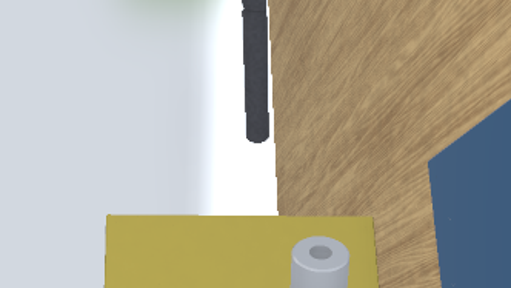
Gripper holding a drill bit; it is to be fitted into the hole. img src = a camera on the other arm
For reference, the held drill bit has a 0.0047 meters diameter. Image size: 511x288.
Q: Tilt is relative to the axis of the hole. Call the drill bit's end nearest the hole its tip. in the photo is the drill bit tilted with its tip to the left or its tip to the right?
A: right

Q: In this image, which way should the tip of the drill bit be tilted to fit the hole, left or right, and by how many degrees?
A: Left, 2 degrees

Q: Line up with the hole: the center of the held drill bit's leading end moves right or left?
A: right

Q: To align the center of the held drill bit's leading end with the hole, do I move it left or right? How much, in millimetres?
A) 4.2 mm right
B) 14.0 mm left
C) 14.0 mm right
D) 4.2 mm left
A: C

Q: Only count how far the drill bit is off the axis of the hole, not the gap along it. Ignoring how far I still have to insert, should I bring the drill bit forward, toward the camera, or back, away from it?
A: I should bring it back.
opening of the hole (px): (320, 252)
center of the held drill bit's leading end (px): (257, 138)
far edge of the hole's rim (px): (320, 245)
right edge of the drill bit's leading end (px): (267, 138)
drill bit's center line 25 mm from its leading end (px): (254, 20)
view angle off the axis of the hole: 53°
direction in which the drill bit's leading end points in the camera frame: [0.02, 0.88, 0.48]
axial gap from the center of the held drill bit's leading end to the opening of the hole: 28.8 mm
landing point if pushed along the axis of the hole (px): (256, 254)
